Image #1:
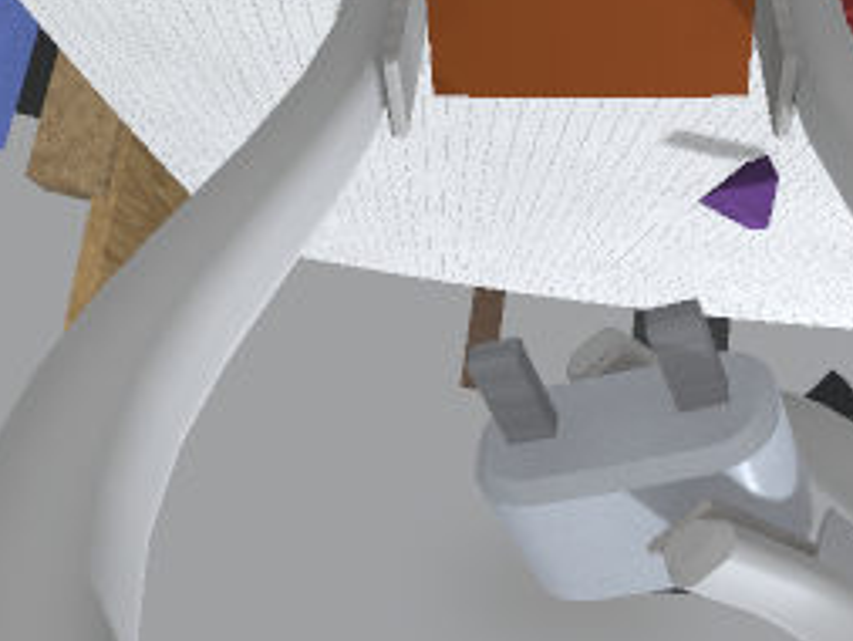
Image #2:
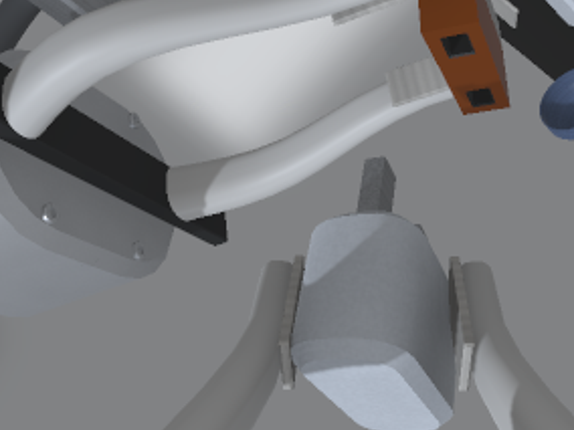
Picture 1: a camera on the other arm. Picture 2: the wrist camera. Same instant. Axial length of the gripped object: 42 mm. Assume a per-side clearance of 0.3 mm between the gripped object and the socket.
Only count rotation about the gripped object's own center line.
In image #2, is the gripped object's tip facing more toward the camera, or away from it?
away
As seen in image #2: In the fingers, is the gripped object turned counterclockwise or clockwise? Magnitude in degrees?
20° counterclockwise
